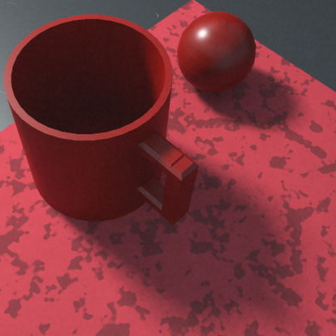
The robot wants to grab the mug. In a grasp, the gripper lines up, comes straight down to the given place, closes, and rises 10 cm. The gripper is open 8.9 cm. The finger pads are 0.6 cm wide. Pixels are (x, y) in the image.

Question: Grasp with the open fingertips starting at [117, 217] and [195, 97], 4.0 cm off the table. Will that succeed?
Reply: Yes.
